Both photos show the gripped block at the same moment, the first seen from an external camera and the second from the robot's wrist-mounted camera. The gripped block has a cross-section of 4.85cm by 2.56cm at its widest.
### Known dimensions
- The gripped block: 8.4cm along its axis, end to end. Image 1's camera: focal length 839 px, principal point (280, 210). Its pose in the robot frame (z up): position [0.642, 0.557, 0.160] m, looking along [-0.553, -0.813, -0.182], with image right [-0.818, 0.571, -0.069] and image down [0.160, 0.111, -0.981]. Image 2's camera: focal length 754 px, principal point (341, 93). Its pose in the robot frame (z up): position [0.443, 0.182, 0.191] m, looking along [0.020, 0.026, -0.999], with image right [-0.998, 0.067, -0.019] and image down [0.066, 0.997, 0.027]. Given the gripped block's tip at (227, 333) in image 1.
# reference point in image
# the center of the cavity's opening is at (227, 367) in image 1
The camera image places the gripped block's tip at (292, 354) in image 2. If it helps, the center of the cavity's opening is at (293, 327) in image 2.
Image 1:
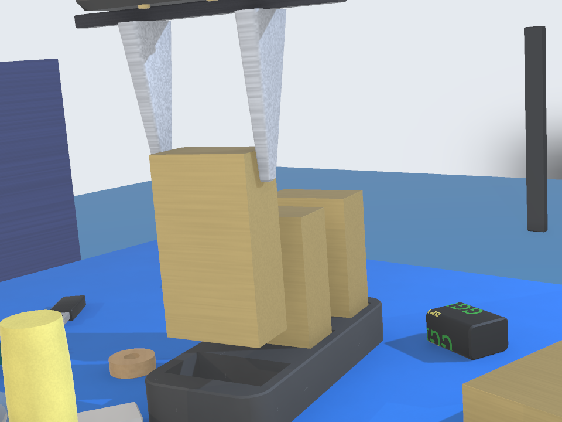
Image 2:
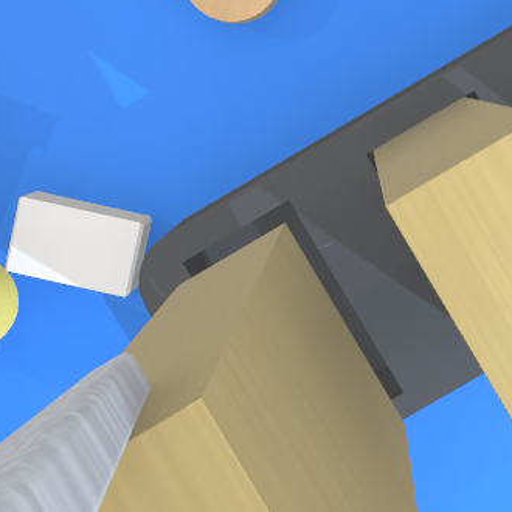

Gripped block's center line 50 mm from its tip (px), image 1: (217, 225)
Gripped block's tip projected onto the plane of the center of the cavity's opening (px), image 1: (229, 367)
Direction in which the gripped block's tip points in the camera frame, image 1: [0.07, 0.98, 0.18]

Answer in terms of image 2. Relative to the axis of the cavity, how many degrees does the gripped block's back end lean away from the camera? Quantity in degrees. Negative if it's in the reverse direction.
0
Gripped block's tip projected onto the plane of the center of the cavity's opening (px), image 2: (298, 328)
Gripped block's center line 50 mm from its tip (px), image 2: (261, 488)
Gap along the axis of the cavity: 16.3 mm
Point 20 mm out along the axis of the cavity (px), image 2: (284, 361)
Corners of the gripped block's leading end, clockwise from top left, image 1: (167, 337), (198, 320), (287, 329), (259, 348)
